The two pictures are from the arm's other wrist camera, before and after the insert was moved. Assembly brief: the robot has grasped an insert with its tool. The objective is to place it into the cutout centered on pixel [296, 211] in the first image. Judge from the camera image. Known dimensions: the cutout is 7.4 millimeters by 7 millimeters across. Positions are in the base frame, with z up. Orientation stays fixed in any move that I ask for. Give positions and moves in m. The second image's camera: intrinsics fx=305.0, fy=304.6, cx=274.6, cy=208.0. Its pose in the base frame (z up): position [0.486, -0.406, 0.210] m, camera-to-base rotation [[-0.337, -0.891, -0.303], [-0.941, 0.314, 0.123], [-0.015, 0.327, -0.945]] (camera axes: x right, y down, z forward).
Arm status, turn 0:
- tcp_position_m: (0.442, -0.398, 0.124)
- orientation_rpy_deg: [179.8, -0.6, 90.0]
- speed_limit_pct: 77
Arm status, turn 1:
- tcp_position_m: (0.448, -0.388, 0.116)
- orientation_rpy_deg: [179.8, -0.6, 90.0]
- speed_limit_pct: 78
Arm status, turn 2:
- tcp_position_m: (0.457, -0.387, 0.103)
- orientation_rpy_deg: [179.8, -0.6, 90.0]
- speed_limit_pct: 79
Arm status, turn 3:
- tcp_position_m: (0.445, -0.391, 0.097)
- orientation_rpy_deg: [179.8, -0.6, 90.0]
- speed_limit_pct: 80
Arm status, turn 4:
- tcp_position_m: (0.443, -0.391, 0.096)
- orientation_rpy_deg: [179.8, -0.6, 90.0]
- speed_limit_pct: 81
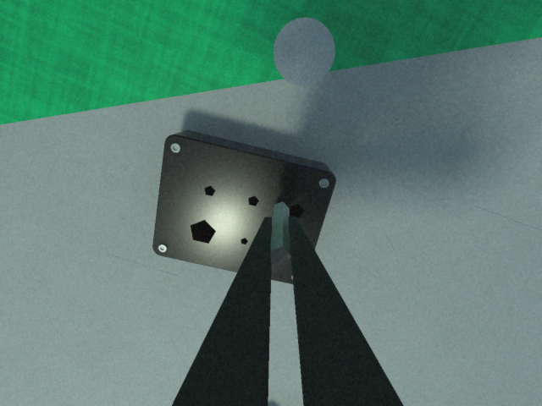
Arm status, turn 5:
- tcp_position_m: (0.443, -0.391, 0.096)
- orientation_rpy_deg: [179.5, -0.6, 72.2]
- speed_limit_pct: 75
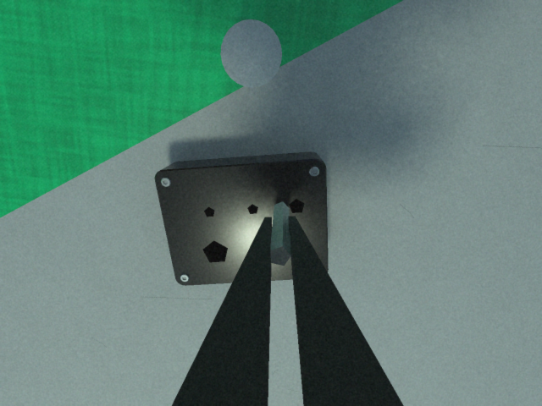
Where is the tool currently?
(0.443, -0.391, 0.096)
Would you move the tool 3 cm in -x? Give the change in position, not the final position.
(-0.030, 0.000, 0.000)
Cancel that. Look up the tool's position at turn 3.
(0.445, -0.391, 0.097)
